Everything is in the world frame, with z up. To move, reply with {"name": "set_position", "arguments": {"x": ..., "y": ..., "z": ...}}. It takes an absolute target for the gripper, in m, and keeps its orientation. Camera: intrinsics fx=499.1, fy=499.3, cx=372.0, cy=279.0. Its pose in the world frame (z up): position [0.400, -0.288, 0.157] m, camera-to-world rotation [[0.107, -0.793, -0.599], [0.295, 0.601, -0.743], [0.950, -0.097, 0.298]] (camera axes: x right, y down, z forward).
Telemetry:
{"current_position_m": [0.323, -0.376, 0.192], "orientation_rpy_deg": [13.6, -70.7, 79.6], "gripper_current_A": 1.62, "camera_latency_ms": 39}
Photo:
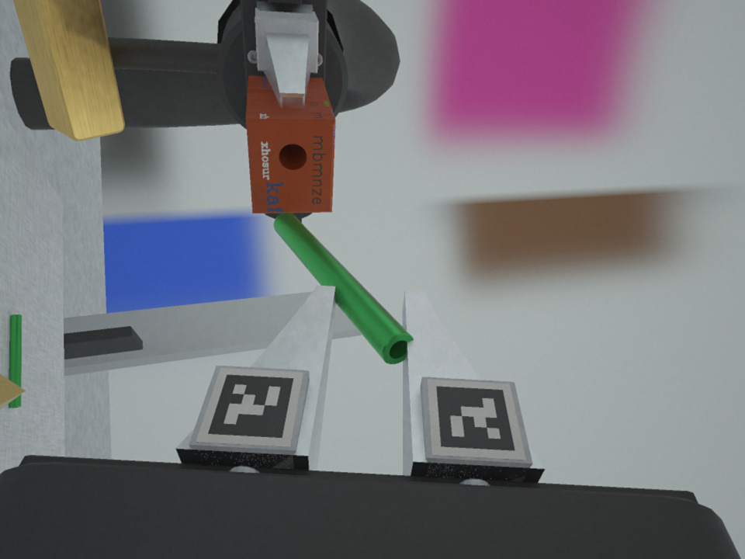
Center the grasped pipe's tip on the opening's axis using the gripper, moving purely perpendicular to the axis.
{"name": "set_position", "arguments": {"x": 0.343, "y": -0.376, "z": 0.194}}
